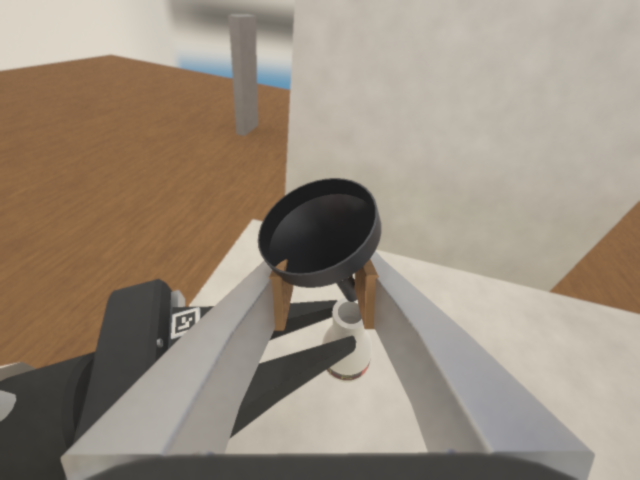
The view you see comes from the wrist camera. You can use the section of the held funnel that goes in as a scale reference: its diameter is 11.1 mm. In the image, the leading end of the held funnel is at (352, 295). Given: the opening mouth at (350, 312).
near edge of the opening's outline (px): (349, 323)
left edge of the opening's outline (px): (337, 310)
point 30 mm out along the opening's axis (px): (353, 283)
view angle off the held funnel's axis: 30 degrees
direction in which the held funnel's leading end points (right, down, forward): [0.32, 0.61, 0.73]
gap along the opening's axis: 12.0 mm
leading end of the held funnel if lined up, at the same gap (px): (351, 301)
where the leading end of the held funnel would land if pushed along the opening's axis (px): (351, 306)

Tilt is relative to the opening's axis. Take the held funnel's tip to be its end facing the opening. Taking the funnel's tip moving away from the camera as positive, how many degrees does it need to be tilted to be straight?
-8°

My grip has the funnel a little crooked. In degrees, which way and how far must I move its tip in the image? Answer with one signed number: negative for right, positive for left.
16°

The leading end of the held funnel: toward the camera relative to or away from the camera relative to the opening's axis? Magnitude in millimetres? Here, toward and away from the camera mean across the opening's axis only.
away, 4.6 mm

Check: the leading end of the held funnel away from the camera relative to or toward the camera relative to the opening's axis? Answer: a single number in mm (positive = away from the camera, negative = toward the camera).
4.6

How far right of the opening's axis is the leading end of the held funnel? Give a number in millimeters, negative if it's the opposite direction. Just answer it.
0.0
